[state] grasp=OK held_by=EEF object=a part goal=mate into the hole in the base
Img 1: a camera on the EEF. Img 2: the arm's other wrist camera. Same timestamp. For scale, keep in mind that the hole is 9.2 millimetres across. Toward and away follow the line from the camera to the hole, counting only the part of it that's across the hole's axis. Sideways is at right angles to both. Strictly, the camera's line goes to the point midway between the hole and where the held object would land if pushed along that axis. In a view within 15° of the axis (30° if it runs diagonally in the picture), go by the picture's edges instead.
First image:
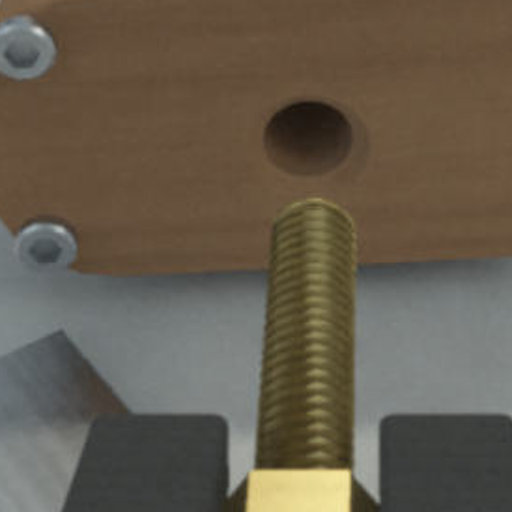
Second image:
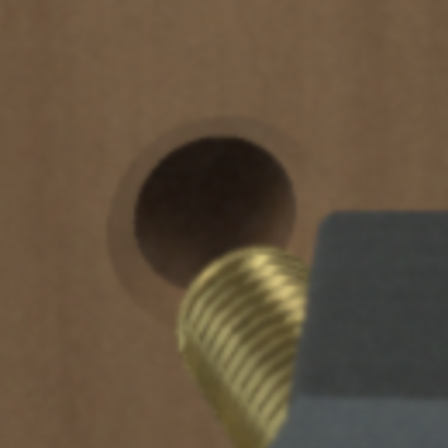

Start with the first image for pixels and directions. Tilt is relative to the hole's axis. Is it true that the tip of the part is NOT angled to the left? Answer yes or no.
yes
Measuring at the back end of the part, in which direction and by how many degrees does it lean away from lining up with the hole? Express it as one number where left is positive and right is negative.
+4°
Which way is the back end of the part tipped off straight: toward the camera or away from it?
The back end is tipped away from the camera.
